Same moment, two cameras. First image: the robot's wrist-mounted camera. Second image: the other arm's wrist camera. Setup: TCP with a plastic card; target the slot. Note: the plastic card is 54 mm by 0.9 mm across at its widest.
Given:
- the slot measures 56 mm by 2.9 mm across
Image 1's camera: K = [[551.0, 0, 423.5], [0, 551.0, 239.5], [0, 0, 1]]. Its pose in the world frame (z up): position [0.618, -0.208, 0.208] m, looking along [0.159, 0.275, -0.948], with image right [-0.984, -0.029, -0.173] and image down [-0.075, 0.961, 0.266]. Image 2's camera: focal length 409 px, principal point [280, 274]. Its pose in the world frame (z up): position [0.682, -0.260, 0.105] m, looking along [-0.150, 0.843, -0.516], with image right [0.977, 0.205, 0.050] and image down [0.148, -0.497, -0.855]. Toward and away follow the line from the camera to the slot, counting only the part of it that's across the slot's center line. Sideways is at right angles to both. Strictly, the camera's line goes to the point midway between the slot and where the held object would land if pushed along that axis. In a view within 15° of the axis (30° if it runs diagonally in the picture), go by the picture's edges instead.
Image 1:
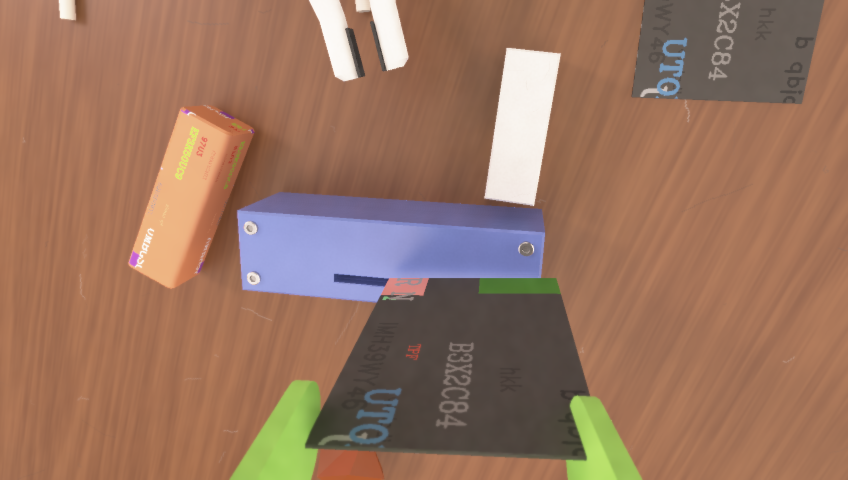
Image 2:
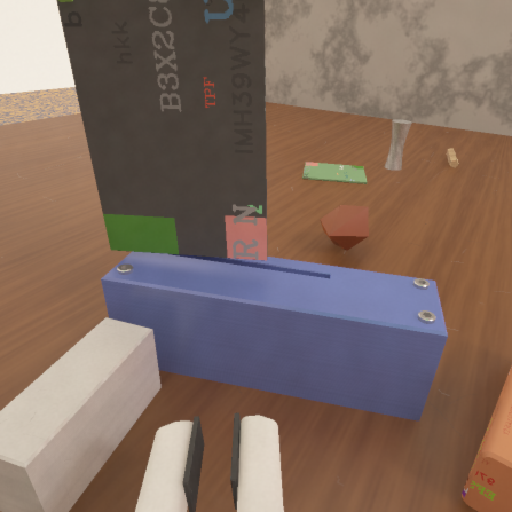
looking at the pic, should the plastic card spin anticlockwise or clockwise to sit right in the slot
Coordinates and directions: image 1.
clockwise
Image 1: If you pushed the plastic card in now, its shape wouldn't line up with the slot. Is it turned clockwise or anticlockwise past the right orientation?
It's turned anticlockwise past it.
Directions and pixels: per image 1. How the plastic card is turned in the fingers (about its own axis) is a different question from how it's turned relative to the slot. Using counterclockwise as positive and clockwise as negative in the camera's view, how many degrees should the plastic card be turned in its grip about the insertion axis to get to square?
-4.2°
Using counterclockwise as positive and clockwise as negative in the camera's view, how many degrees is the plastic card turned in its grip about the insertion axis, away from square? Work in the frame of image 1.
+4.2°
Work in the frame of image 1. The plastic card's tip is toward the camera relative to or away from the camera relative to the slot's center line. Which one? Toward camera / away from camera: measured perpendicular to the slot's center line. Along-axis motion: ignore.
Toward
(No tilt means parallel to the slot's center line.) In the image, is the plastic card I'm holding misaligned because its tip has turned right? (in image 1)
No
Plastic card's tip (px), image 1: [471, 279]
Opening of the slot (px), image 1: [413, 285]
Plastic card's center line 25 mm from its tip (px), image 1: [467, 310]
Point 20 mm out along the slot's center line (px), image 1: [400, 307]
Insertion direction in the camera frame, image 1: [0.17, -0.27, 0.95]
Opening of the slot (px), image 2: [248, 263]
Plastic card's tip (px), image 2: [187, 254]
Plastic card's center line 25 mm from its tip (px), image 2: [179, 181]
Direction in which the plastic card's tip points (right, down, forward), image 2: [-0.01, 0.87, 0.49]
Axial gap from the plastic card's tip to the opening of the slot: 2.9 mm
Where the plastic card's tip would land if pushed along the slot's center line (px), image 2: [188, 262]
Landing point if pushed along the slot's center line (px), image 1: [472, 276]
